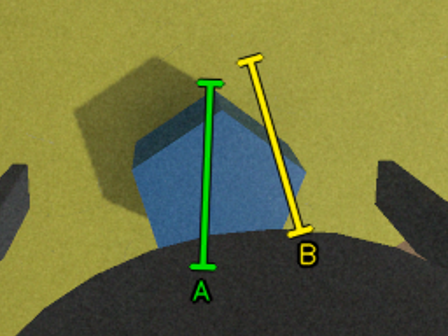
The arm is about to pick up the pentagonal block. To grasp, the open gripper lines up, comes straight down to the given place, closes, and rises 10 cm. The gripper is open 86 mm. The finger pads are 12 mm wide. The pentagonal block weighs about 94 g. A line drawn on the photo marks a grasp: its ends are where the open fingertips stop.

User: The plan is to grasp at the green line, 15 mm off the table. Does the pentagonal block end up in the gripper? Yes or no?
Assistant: Yes
